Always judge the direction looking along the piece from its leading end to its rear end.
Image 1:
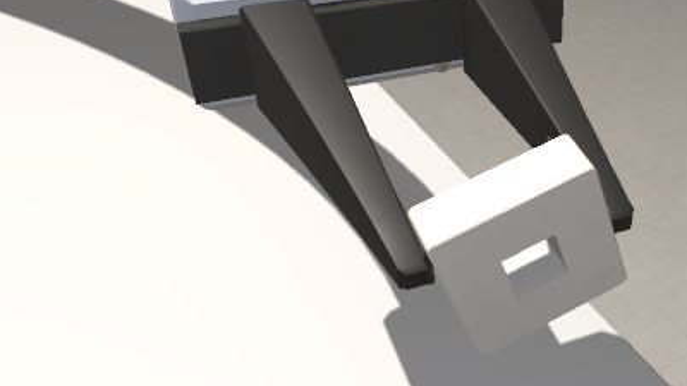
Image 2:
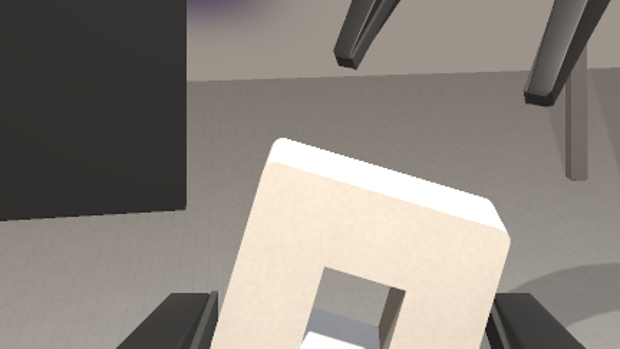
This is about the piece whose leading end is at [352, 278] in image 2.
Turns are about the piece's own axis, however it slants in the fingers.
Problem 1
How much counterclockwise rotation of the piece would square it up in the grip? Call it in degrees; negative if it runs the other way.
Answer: -17

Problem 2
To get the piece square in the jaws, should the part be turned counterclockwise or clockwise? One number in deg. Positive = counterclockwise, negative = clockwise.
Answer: -17
